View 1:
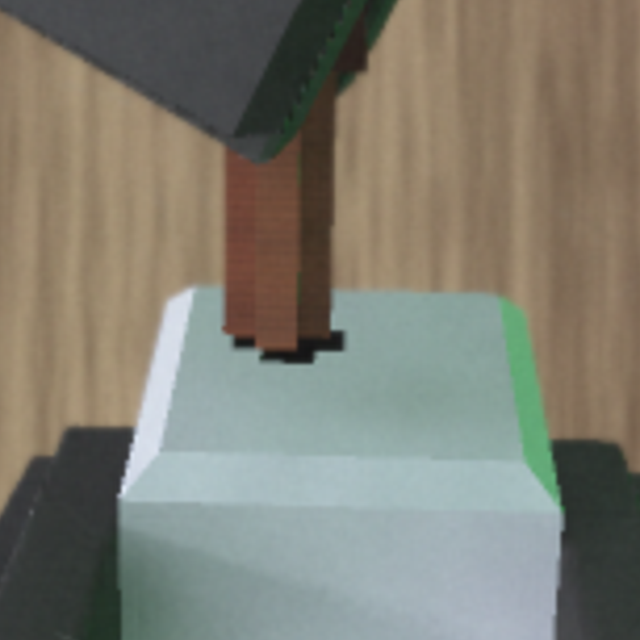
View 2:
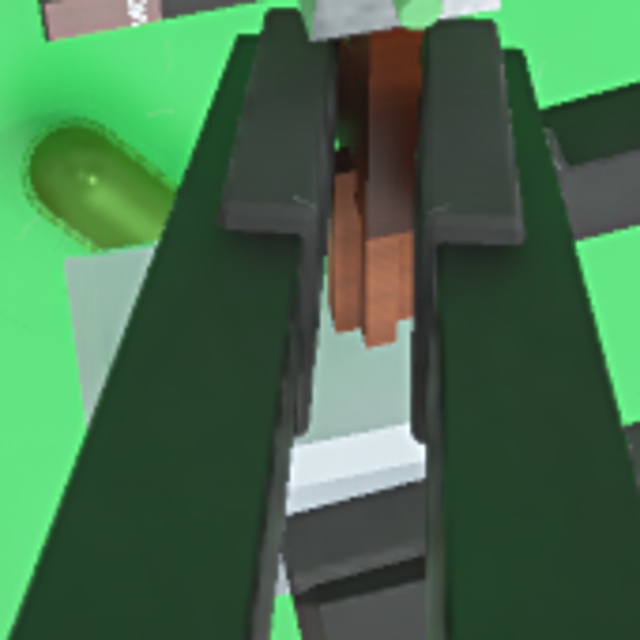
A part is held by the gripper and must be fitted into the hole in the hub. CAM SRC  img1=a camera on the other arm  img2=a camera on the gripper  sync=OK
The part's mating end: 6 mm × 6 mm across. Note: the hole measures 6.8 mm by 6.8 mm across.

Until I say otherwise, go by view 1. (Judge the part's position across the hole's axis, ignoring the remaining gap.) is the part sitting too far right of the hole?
no
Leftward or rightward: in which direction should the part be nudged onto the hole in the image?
Rightward
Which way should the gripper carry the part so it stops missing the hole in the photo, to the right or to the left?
It should carry it to the right.
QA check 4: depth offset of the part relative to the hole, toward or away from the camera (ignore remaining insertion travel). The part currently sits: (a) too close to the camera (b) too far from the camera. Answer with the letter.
a
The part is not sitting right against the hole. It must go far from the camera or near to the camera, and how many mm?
Far from the camera, by 11.2 mm.
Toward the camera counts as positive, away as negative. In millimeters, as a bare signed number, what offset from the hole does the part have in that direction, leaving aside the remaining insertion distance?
11.2
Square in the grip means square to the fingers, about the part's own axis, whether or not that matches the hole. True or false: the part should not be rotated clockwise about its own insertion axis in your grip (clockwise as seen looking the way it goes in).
False
